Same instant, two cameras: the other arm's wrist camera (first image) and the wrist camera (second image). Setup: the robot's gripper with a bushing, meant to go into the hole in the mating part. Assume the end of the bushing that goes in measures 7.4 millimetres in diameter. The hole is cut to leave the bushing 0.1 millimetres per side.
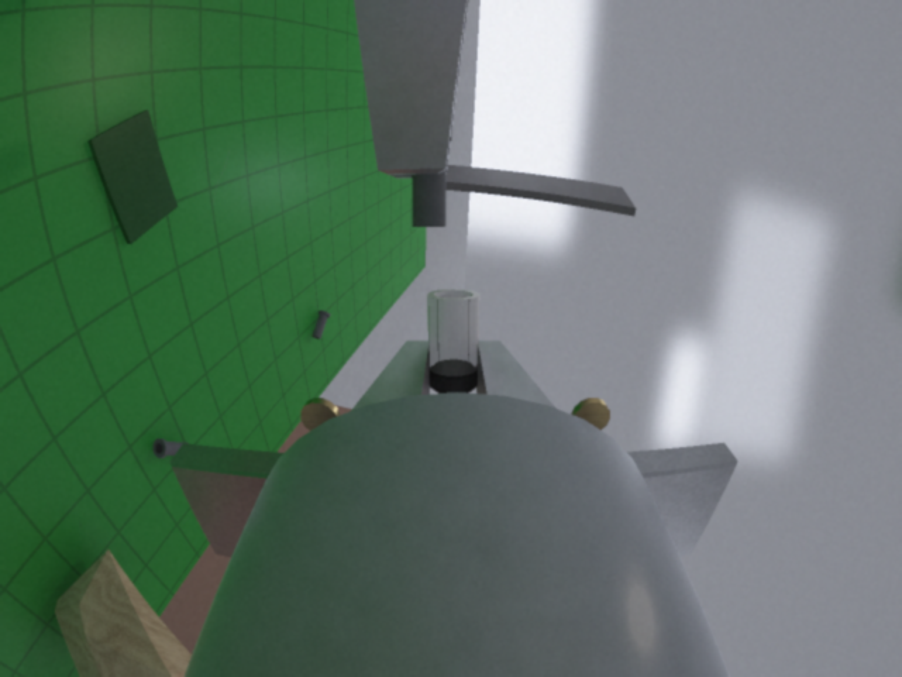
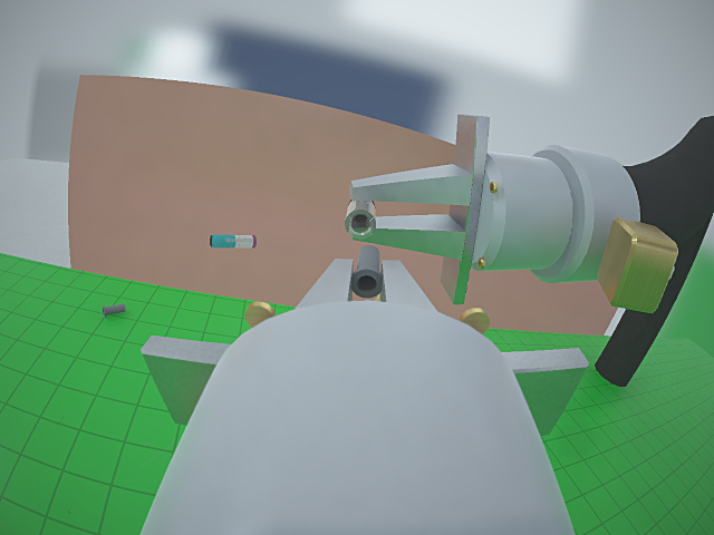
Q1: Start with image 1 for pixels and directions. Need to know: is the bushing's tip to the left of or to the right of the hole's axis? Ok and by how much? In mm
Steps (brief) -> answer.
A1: Leading end at x=429, y=226, hole at x=453, y=294
Gap along the axis ≈ 16.1 mm
Pushed straight in, it lands at x=429, y=297
Its miss has a component of 23.8 px to the left
Scale that way ≈ 4.32 px/mm
Offset = 23.8 / 4.32 = 5.5 mm
Answer: Left, 5.5 mm
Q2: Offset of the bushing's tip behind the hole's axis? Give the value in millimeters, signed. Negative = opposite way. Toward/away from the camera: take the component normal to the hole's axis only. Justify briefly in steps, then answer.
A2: Image 1: leading end at x=429, y=226, hole at x=453, y=294
Image 2: leading end at x=369, y=254, hole at x=360, y=224
Let g be the gap along the axis, d the offset away from image 1's camera, and s the offset to the right in image 1
s ≈ -5.5 mm
In image 1 it looks 14.9 mm out along the axis: 0.98 g + 0.21 d + 0.01 s = 14.9
In image 2 it looks 4.0 mm across the axis (right is positive): -1.0 d - 0.07 s = 4.0
Solving: g = 16.0 mm, d = -3.6 mm
Answer: -3.6
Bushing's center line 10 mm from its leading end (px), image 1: x=428, y=181
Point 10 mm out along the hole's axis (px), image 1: x=453, y=251
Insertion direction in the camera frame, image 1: [0.00, 0.95, 0.31]
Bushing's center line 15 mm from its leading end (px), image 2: x=367, y=274
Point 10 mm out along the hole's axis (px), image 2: x=359, y=233
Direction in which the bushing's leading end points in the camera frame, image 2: [0.07, -0.45, 0.89]
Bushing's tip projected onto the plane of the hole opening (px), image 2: x=369, y=237
